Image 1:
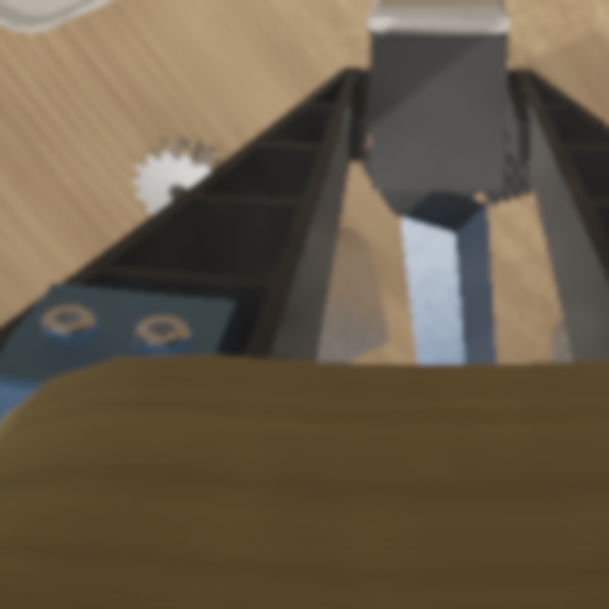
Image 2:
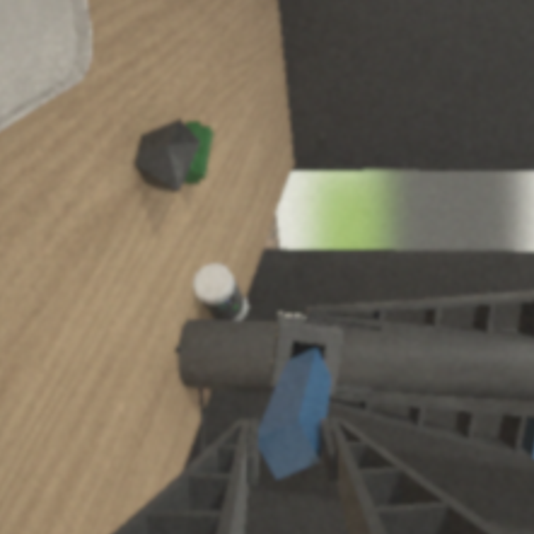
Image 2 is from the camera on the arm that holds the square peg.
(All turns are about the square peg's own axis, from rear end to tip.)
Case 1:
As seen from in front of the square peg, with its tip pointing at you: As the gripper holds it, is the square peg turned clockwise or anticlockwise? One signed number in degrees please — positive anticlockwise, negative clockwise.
-26
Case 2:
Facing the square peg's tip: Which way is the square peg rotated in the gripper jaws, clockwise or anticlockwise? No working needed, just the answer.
Clockwise
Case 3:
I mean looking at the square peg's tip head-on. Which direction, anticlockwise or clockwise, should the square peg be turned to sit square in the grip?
Anticlockwise
